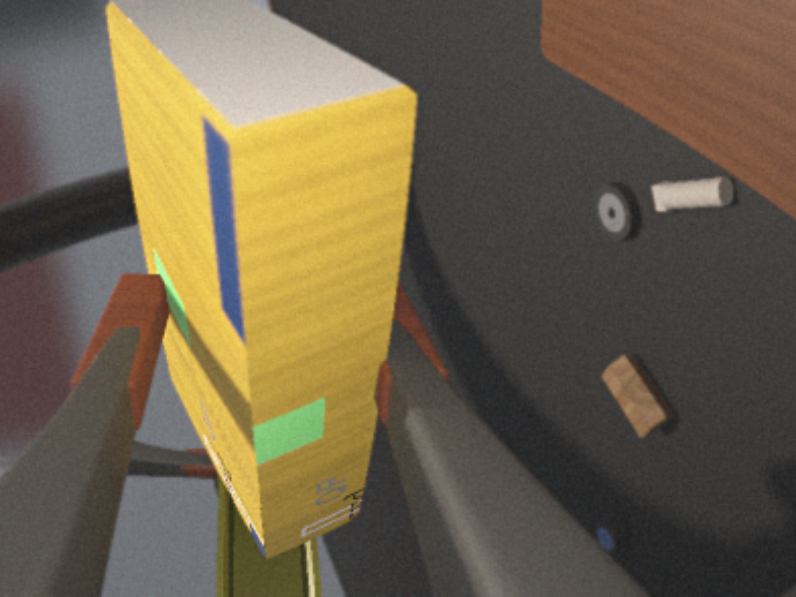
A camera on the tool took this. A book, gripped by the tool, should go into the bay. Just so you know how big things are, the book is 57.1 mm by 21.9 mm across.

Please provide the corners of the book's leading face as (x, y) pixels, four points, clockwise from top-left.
x=175, y=381, x=244, y=357, x=352, y=519, x=269, y=557
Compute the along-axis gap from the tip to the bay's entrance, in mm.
53
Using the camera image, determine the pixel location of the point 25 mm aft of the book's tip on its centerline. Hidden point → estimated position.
x=249, y=385
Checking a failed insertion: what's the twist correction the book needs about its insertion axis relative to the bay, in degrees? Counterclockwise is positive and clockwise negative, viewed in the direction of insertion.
-24.3°
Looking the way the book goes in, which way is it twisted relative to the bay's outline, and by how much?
Counterclockwise, 24.3°
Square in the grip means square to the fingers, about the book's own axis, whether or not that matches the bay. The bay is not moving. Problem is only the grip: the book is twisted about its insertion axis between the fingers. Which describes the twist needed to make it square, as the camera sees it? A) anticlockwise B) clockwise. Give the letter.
B
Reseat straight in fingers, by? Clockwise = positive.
+24.3°
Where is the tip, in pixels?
x=255, y=447
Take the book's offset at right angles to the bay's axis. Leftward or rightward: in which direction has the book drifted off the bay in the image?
Leftward
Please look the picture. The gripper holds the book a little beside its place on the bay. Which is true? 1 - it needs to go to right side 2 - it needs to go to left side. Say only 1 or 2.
1
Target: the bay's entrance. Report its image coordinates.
x=266, y=527
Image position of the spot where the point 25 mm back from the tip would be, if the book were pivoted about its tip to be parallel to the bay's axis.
x=252, y=384
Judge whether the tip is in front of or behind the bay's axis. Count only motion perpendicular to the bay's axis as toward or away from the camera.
in front
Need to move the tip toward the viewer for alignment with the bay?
no
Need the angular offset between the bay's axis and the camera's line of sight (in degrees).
24.7
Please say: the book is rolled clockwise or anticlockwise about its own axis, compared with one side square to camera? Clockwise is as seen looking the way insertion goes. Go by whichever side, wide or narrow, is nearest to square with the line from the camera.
anticlockwise
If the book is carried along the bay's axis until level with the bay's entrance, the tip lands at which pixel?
x=259, y=534
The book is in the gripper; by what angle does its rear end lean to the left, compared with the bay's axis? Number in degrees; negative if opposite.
+1.4
